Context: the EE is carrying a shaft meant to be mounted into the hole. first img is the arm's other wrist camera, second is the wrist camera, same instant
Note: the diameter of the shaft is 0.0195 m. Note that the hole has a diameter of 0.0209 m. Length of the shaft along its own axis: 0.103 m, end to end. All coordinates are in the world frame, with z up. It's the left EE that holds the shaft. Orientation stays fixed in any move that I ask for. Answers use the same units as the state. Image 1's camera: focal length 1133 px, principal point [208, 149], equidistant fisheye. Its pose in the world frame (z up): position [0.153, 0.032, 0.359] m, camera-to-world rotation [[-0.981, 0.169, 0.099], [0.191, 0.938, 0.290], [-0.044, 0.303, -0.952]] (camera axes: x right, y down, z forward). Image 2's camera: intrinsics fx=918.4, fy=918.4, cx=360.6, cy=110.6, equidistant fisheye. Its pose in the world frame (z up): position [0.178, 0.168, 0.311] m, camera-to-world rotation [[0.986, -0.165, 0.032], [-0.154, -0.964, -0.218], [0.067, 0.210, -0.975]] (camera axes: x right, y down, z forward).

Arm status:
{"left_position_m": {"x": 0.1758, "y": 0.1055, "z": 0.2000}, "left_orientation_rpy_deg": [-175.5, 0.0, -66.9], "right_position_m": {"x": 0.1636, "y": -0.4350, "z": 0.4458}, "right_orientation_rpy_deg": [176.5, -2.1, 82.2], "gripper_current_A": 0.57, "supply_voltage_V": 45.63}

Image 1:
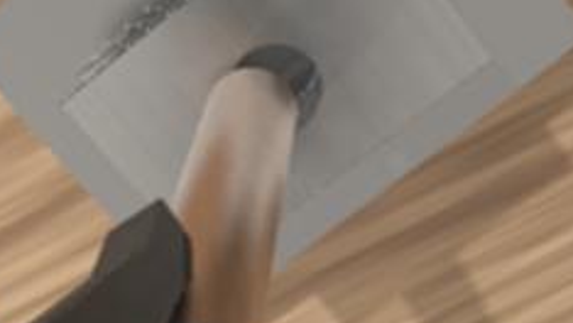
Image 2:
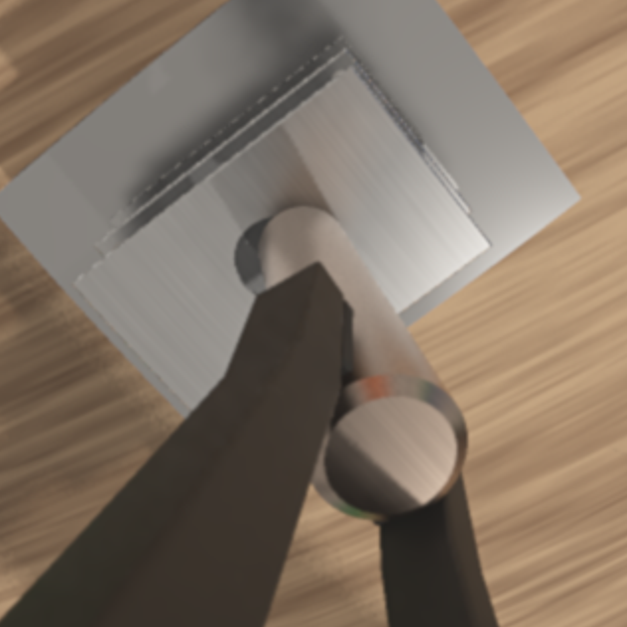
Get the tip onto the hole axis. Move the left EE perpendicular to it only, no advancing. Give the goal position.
{"x": 0.1703, "y": 0.1030, "z": 0.2000}

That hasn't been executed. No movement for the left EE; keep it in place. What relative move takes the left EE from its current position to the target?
{"x": 0.0000, "y": 0.0000, "z": 0.0000}

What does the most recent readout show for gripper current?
0.57 A
